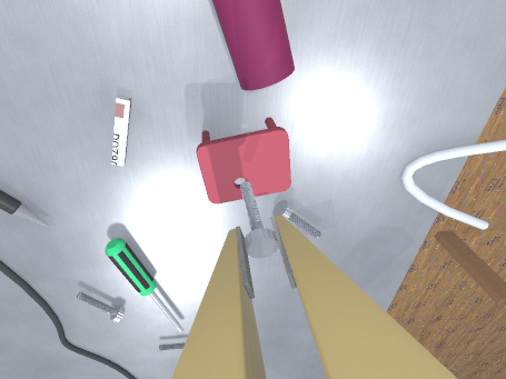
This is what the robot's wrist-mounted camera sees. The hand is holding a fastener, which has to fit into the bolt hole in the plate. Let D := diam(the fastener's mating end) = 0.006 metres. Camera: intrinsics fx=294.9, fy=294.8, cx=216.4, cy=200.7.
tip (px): (245, 185)
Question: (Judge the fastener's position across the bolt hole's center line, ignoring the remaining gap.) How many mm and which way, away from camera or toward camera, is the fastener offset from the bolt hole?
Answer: 5.4 mm toward the camera.
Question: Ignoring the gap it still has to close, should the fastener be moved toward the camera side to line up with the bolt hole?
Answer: No
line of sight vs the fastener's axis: 40°
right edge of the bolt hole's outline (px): (246, 181)
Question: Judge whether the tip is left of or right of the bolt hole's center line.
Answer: right
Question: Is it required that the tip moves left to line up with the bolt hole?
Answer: yes
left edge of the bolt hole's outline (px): (234, 184)
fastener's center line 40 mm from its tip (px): (260, 241)
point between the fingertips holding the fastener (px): (257, 228)
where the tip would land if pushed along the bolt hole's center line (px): (242, 174)
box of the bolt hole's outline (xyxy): [234, 178, 246, 188]
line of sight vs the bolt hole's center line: 34°
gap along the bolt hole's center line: 11.0 mm
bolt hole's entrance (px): (240, 183)
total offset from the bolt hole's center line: 6.0 mm
